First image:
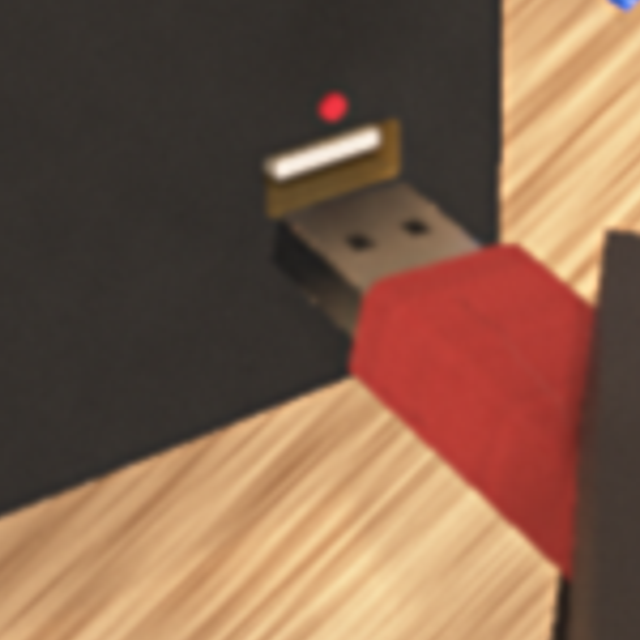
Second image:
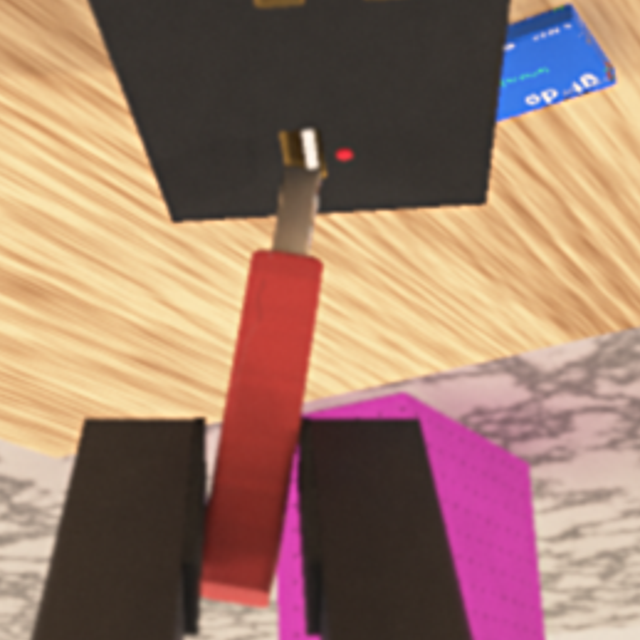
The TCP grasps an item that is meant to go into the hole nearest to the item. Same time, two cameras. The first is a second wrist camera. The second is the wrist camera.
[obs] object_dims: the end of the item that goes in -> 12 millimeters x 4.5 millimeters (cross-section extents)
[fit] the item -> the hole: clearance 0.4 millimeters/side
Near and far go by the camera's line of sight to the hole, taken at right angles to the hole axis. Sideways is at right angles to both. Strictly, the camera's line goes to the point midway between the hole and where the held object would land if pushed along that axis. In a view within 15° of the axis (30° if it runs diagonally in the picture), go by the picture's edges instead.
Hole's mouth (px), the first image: [333, 167]
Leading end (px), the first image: [338, 220]
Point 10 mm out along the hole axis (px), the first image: [407, 215]
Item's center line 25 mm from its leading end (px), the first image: [546, 405]
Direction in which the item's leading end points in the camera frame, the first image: [-0.66, -0.53, 0.53]
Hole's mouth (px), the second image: [303, 155]
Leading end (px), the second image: [301, 188]
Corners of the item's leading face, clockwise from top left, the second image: [284, 163], [321, 168], [316, 210], [282, 206]
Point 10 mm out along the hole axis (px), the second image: [305, 223]
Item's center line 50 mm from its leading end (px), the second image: [236, 582]
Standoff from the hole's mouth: 7.4 mm
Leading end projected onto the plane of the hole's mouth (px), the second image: [300, 137]
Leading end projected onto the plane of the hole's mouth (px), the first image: [284, 184]

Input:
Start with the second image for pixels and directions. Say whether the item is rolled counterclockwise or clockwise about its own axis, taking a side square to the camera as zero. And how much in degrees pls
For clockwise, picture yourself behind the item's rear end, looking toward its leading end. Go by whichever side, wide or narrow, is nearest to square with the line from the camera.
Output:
Counterclockwise, 2°

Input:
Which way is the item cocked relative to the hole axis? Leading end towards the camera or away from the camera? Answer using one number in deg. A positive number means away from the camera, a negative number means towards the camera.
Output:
-2

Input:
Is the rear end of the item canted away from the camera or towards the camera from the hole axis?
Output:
Away

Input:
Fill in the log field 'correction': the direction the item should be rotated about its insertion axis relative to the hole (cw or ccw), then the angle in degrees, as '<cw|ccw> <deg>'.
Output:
ccw 7

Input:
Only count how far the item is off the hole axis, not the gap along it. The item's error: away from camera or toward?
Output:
Toward the camera.

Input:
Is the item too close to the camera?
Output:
Yes.

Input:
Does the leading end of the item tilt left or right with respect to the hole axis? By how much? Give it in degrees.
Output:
Right, 10°

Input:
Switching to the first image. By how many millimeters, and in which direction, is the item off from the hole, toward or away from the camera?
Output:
3.3 mm toward the camera

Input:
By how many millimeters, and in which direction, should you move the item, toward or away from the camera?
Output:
3.3 mm away from the camera
